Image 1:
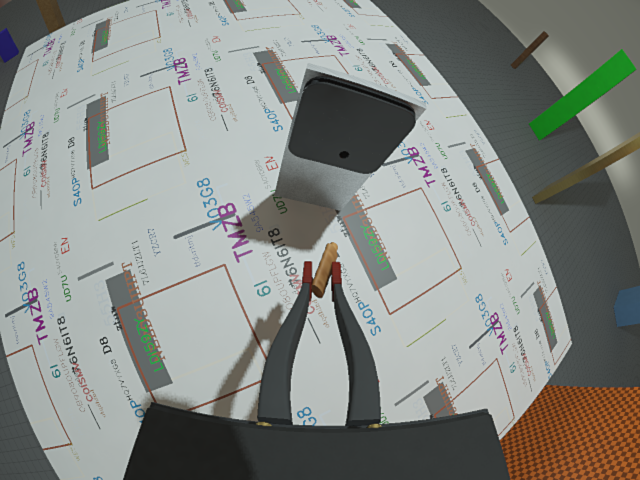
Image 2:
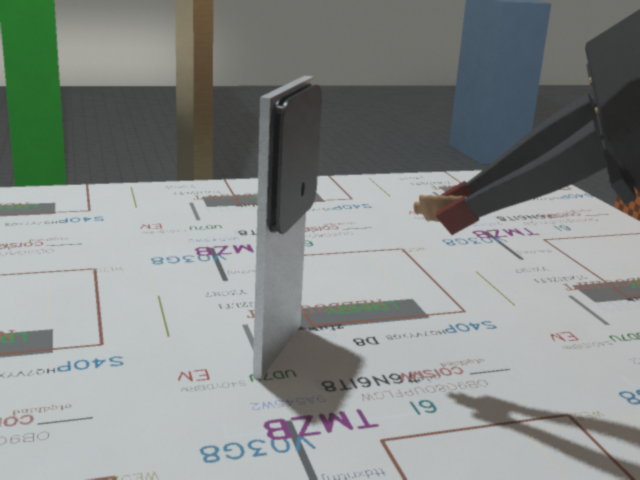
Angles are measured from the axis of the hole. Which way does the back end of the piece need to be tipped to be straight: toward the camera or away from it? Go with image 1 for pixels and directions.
The back end needs to be tipped away from the camera.
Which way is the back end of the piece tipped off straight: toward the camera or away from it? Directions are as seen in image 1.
The back end is tipped toward the camera.
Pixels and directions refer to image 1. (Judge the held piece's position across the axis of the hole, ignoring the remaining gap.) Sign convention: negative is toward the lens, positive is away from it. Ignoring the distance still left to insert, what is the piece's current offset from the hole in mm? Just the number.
1.6
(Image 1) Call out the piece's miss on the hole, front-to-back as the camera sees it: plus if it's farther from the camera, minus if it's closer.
+1.6 mm
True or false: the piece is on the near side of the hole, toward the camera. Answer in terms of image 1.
False
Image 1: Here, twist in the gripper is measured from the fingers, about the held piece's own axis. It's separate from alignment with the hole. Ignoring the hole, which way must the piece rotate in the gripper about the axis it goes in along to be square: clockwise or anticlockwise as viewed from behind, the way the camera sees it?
clockwise
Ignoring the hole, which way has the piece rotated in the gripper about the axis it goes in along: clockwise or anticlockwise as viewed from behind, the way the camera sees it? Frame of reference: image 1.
anticlockwise
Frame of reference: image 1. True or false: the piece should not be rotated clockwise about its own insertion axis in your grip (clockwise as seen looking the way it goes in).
False
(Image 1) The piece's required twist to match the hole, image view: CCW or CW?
CW
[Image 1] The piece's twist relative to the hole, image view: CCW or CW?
CCW
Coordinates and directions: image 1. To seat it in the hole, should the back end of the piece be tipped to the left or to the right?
right
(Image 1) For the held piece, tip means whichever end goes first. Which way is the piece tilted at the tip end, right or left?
Right
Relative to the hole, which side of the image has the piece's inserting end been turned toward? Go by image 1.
Right
